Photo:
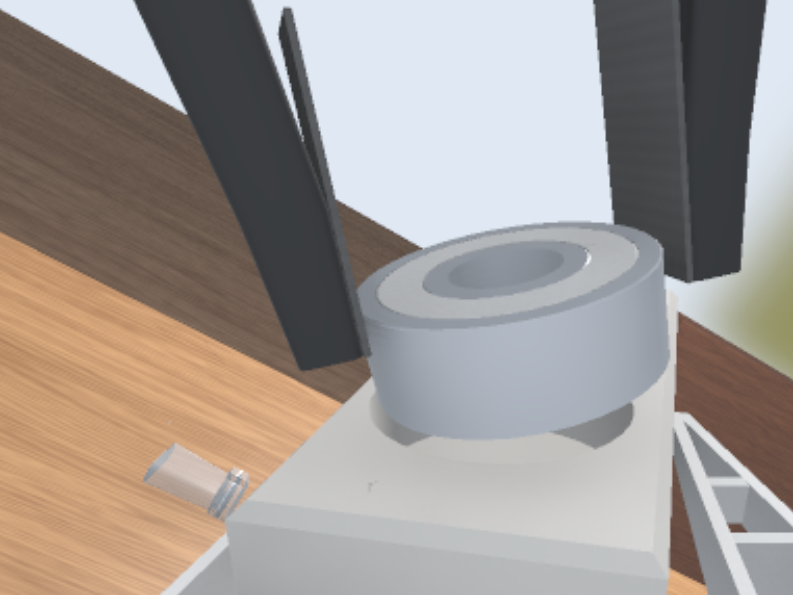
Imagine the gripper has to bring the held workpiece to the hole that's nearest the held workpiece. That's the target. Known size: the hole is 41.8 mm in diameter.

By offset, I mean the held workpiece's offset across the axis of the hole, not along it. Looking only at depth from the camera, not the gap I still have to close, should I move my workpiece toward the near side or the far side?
Toward the far side.
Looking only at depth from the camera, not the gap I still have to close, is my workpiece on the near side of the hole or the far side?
It's on the near side.
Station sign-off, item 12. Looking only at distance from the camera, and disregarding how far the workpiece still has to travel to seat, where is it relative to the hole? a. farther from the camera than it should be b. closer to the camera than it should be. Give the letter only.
b
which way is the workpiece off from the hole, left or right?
right
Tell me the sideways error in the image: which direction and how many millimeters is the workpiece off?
Right, 3 mm
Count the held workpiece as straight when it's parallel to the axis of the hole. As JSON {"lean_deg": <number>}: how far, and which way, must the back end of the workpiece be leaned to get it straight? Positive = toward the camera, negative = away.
{"lean_deg": -4.0}
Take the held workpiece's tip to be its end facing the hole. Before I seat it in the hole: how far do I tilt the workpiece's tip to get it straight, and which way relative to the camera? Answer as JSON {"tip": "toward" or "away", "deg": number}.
{"tip": "toward", "deg": 4.0}
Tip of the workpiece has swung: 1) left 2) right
2
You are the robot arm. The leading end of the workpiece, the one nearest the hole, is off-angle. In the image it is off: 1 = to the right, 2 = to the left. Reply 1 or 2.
1
